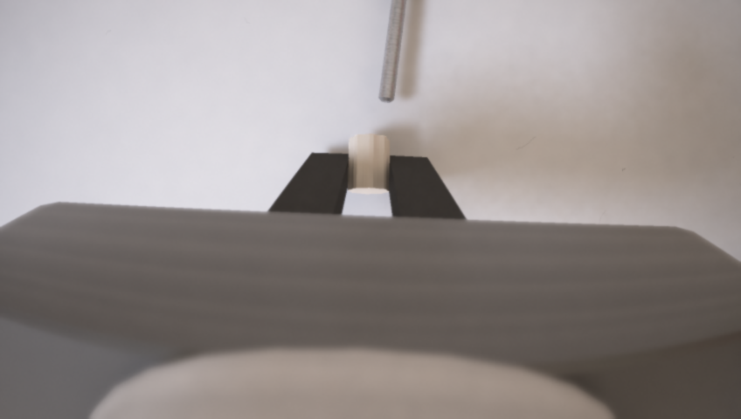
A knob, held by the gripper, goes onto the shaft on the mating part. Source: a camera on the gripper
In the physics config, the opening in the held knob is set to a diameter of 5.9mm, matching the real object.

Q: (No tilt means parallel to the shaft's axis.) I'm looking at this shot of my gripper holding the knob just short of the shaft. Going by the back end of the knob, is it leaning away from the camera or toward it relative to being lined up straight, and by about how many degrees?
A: Toward the camera, 11°
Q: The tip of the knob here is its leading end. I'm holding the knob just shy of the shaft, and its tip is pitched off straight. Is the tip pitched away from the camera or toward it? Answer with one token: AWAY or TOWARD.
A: AWAY
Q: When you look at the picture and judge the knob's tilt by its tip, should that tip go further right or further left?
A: The tip should go further right.
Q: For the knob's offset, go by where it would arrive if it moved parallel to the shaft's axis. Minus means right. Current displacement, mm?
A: 4.1 mm
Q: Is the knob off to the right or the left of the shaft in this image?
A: The left
